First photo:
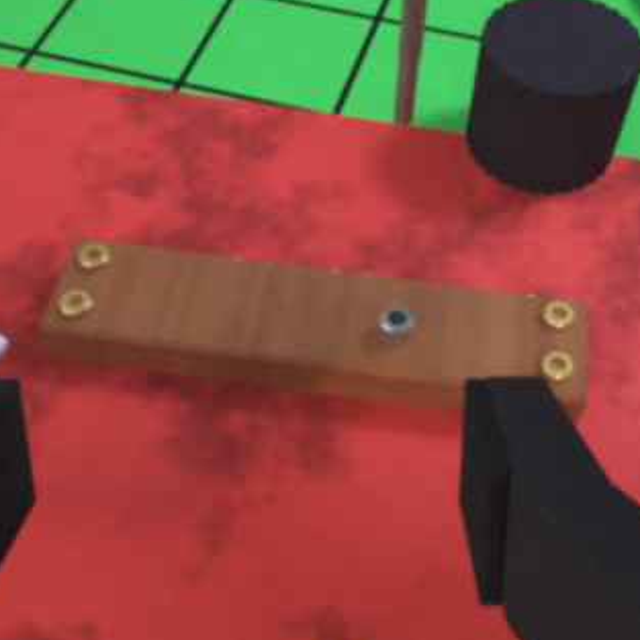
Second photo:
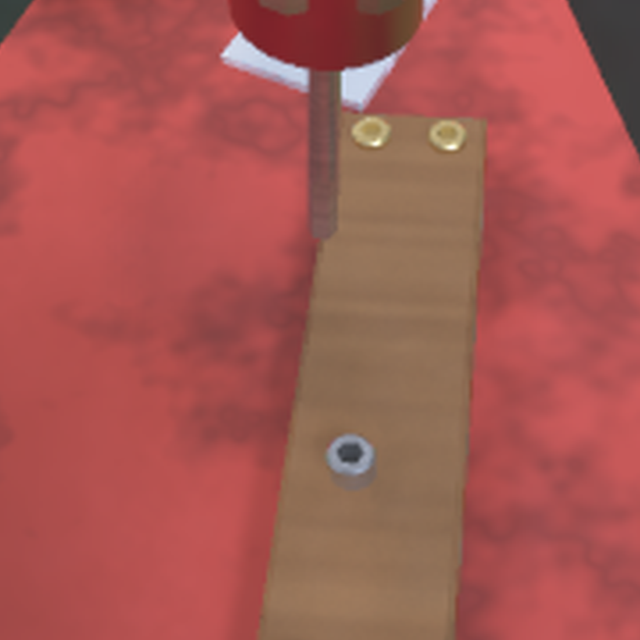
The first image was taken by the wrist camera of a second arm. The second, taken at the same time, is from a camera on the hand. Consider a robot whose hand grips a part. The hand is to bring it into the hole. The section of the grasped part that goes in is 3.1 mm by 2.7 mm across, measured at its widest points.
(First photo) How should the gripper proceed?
Tilt the part's back end 5° towards the camera, pivoting on its leading end. Roll it 2° clockwise, as seen from its back end. Move the part 2.0 mm right. Then push it straight in.
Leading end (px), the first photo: [403, 119]
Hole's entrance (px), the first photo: [397, 317]
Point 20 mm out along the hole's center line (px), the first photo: [405, 241]
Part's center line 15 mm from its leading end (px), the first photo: [413, 20]
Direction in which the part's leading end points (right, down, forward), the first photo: [-0.03, 0.65, 0.76]
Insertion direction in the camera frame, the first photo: [-0.02, 0.58, 0.81]
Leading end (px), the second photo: [322, 229]
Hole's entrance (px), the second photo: [350, 452]
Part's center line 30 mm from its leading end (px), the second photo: [325, 32]
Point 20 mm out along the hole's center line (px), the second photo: [337, 369]
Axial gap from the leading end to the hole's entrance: 44.5 mm
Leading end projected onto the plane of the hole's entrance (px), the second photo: [351, 439]
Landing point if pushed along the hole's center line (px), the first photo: [385, 316]
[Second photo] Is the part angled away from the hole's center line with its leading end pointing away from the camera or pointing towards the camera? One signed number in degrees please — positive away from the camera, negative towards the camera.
1
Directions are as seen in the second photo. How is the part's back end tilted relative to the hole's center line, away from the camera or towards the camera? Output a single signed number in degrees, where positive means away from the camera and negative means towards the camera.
-1
